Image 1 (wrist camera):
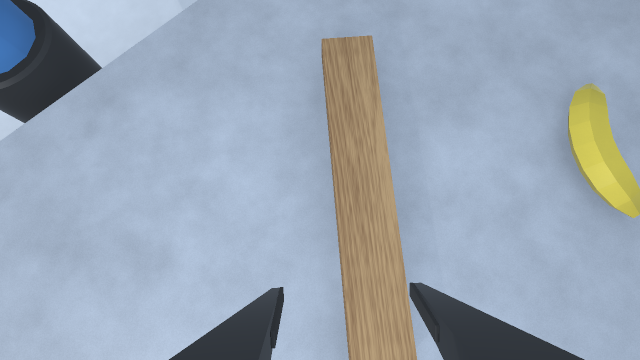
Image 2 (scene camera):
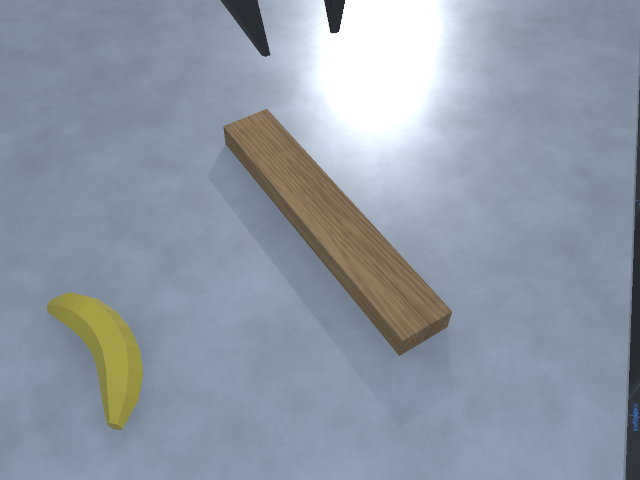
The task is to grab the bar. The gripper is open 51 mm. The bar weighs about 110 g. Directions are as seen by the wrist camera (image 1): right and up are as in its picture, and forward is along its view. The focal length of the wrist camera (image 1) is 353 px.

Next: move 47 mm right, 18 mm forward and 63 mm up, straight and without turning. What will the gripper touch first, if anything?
Nothing

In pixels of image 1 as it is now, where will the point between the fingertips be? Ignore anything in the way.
(445, 140)

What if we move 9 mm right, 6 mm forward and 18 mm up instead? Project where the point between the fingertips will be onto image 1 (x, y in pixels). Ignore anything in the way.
(366, 243)

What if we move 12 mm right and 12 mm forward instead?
(372, 282)
